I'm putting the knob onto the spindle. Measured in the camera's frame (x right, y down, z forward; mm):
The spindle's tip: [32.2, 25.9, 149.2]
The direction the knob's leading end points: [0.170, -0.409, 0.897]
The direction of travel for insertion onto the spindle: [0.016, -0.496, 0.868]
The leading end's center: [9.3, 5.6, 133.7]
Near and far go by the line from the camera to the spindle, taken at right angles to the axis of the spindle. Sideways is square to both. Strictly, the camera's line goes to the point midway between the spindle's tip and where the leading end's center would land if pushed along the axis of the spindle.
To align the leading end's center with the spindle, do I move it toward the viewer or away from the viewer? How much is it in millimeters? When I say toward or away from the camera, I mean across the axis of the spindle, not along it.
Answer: 29.7 mm away
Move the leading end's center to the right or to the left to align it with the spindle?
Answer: Right
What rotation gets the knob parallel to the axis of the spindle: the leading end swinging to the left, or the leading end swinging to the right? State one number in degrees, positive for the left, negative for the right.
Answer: 7
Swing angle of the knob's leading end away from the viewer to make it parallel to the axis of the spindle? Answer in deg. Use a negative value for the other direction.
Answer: -7
